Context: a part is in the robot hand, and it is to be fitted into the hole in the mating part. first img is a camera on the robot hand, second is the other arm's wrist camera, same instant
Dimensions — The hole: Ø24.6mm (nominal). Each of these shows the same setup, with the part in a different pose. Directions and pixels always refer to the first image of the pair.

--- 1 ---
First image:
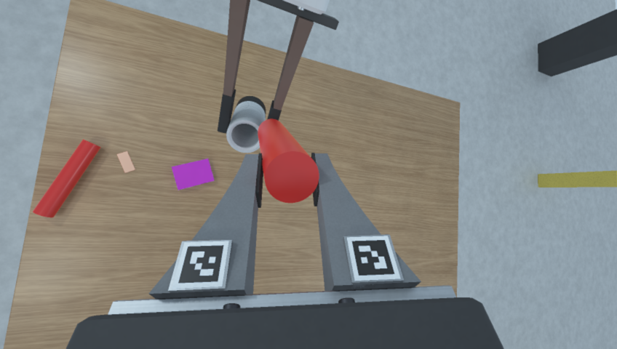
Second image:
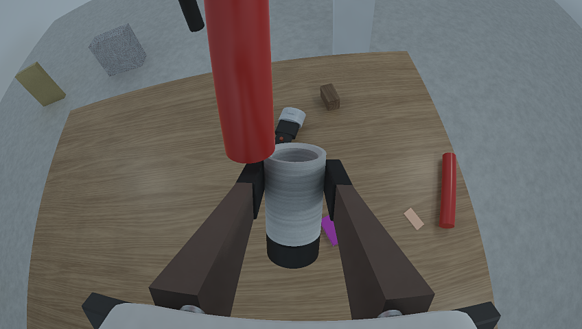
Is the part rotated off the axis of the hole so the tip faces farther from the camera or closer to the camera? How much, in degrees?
farther, 17°
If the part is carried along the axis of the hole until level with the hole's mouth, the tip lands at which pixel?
(271, 129)
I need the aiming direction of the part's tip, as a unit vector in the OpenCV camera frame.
[-0.19, -0.31, 0.93]

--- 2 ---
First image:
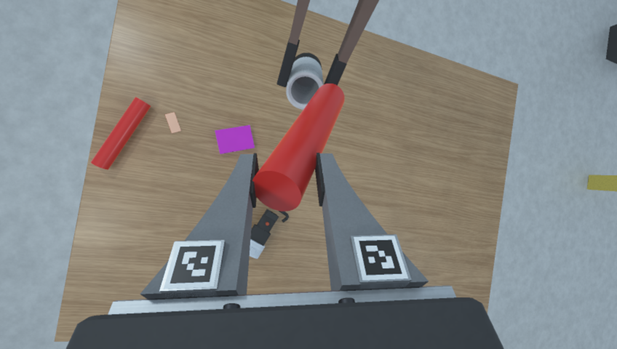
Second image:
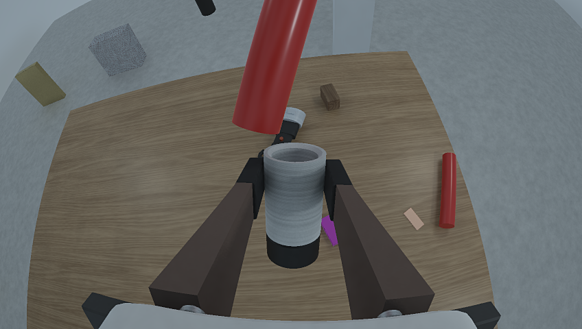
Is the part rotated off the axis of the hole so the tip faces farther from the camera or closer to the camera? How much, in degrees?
farther, 2°
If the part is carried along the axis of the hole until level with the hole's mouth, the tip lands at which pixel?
(328, 91)
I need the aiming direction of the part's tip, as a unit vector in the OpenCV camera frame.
[0.29, -0.58, 0.76]

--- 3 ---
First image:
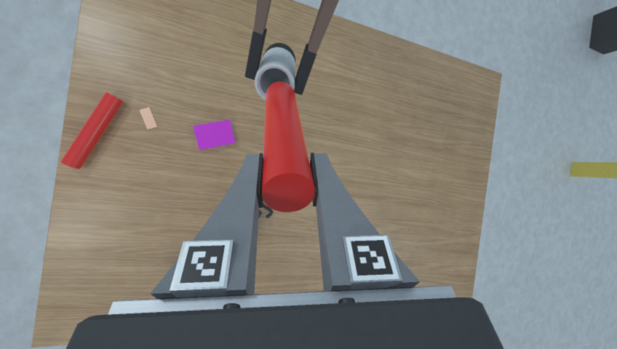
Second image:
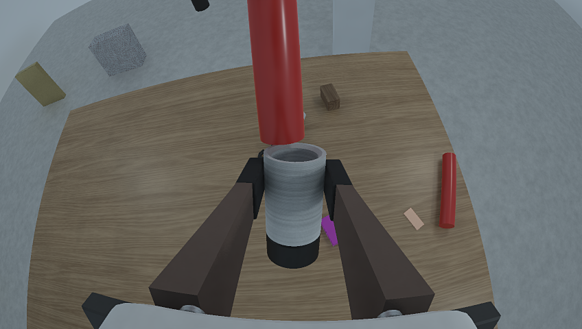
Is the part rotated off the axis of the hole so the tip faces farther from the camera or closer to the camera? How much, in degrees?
farther, 3°
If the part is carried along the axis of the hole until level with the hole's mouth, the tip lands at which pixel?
(281, 93)
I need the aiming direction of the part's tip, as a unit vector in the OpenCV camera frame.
[-0.10, -0.61, 0.79]

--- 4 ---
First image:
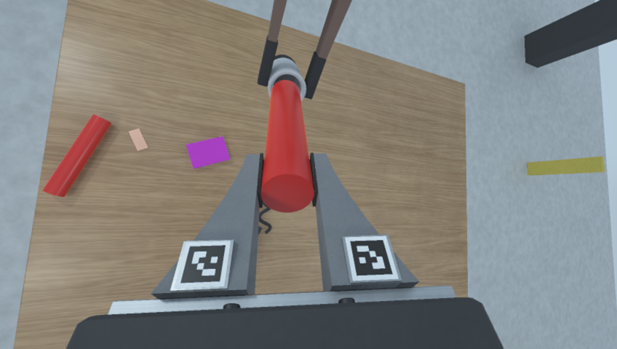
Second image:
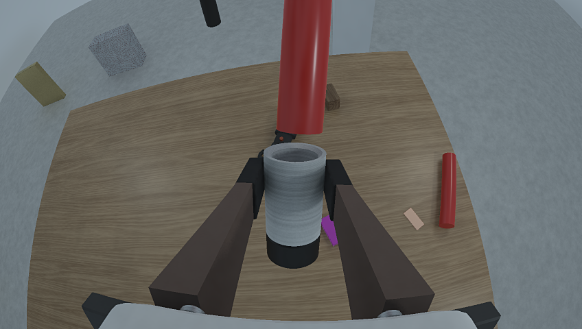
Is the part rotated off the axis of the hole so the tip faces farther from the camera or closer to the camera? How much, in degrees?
closer, 3°
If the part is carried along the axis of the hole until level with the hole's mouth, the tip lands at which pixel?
(284, 90)
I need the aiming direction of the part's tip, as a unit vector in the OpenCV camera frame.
[-0.06, -0.62, 0.78]

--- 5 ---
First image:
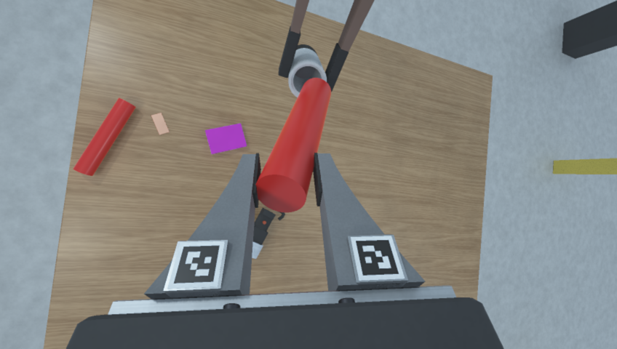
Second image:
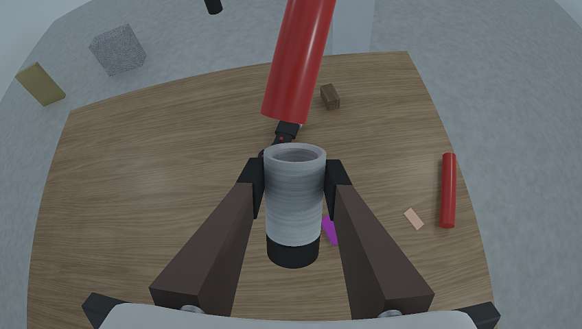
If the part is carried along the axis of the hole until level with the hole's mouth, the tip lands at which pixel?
(314, 85)
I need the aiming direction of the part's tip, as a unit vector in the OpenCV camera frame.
[0.18, -0.63, 0.76]

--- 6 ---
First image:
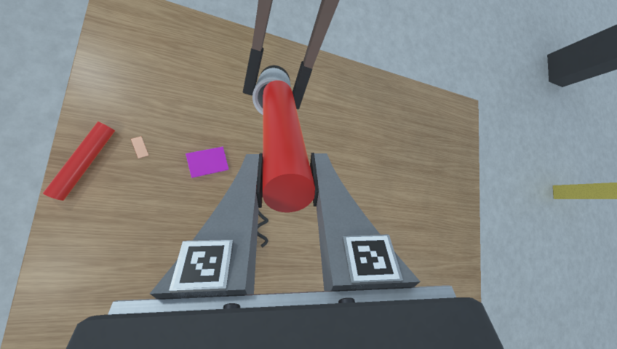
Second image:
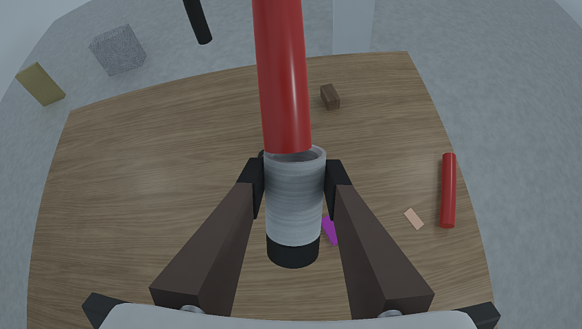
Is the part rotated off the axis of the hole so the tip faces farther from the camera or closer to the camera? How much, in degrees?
closer, 6°
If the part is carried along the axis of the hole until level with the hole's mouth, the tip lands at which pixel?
(278, 93)
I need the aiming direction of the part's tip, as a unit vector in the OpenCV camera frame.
[-0.12, -0.61, 0.78]
